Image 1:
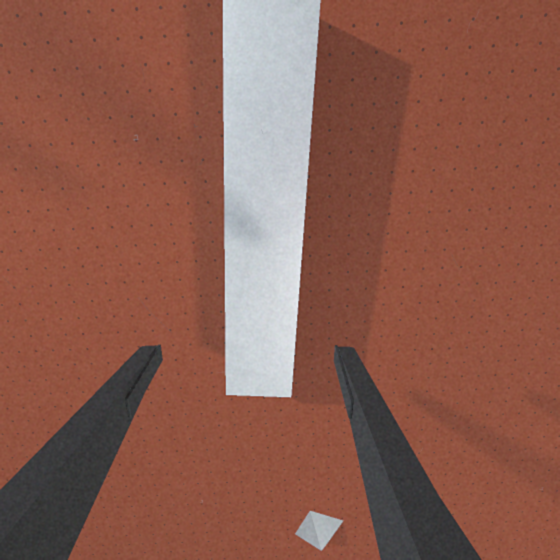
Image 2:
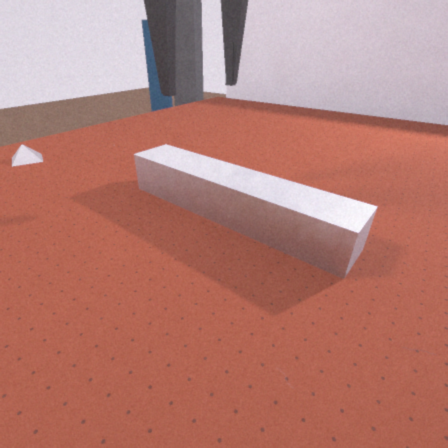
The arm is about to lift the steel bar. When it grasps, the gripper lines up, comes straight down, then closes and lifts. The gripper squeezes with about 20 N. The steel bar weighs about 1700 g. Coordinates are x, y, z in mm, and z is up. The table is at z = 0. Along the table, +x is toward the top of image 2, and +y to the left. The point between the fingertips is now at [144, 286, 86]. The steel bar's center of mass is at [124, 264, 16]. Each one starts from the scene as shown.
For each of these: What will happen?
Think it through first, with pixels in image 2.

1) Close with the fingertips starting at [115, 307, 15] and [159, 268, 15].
Open fingertips: [174, 202] and [227, 178]
Their height above the table: 15 mm
Way in: clear.
The fingers overlap it by 17 mm from their tips.
Width at the pads: 36 mm
Once gripped, the pads press on it about 5° from head-on.
Weight: about 1700 g
Center of mass: [233, 195], 27 mm horizontally from the middle of where it's gripped
That's more twist than the pads can resist.
Answer: It swings in the fingers, since they grip too far from its center of mass.

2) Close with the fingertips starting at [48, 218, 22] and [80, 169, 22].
Open fingertips: [325, 251] and [390, 220]
Their height above the table: 22 mm
Way in: clear.
The fingers overlap it by 10 mm from their tips.
They meet a corner or a slope.
That's too steep for friction to hold.
Answer: It slips out as the fingers close.
